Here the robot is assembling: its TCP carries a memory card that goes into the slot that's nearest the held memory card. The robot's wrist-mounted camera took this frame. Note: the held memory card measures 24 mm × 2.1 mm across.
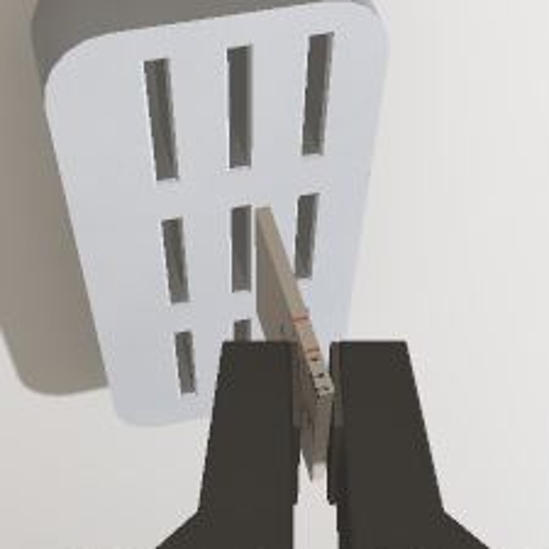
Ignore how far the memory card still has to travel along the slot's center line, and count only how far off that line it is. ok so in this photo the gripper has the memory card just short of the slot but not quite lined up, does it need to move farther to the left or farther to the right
farther to the right

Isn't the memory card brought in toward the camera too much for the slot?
Yes

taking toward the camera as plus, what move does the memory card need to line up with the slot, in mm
-1.1 mm

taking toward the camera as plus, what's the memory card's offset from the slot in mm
+1.1 mm
